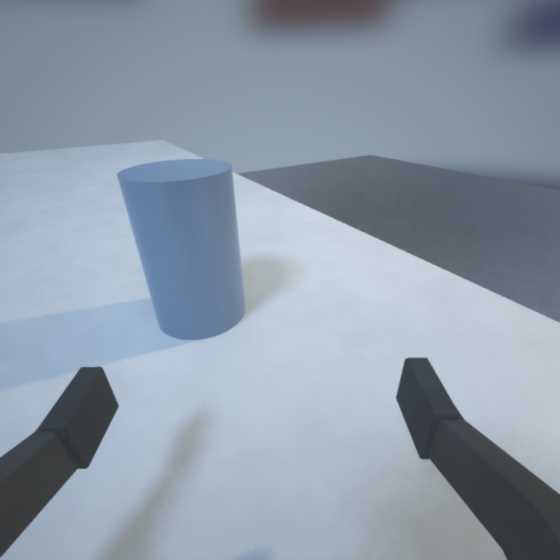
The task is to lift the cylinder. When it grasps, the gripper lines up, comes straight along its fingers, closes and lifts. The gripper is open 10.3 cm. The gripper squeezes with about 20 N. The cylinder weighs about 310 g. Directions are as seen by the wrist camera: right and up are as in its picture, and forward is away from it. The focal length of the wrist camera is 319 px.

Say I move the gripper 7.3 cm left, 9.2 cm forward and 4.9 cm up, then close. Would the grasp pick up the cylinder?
No.

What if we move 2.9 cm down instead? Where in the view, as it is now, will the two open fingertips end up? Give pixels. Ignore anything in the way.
[112, 469] and [399, 461]

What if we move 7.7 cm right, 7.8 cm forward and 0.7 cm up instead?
[308, 331] and [479, 326]

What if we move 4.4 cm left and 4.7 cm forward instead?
[73, 355] and [277, 350]

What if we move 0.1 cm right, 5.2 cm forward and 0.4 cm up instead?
[165, 345] and [363, 340]

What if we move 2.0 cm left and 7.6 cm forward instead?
[145, 344] and [318, 339]

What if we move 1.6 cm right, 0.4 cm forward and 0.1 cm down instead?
[160, 387] and [439, 379]

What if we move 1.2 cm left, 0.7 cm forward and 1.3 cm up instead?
[89, 345] and [359, 338]
